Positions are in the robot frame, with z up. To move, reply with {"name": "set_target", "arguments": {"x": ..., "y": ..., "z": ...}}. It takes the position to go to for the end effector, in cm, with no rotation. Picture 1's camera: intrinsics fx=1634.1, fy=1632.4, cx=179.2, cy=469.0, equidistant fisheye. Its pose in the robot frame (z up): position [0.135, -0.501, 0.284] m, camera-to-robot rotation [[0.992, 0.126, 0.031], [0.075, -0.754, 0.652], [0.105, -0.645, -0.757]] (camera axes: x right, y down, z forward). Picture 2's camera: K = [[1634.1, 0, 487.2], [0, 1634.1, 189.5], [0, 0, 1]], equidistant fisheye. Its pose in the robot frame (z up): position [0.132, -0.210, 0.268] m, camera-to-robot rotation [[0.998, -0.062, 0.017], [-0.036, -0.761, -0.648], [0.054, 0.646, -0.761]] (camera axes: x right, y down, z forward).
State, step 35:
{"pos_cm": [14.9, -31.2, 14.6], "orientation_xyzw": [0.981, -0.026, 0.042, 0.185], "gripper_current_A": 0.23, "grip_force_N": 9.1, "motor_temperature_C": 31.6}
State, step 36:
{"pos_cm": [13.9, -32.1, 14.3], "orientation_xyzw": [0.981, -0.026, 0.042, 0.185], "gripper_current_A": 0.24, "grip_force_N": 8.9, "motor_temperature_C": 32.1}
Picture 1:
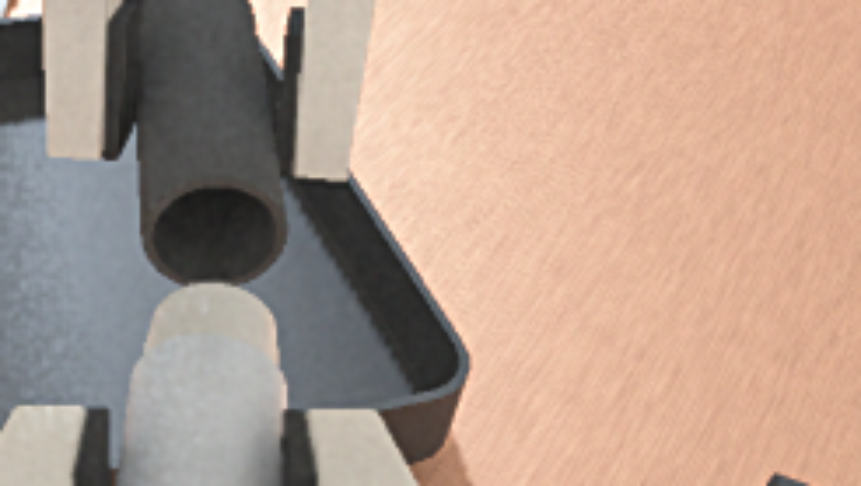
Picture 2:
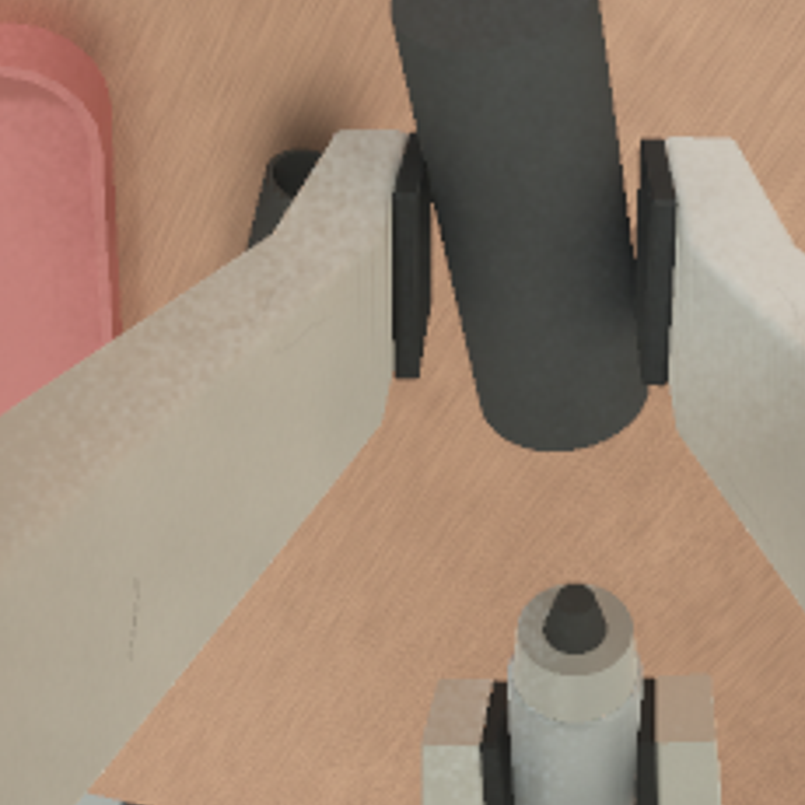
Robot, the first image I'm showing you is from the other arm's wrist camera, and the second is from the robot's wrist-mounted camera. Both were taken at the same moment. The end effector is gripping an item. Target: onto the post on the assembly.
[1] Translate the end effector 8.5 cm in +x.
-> {"name": "set_target", "arguments": {"x": 22.4, "y": -32.1, "z": 14.3}}
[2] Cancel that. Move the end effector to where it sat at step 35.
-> {"name": "set_target", "arguments": {"x": 14.9, "y": -31.2, "z": 14.6}}
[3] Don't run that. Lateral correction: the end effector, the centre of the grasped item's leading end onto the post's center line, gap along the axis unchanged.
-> {"name": "set_target", "arguments": {"x": 13.9, "y": -32.1, "z": 15.4}}
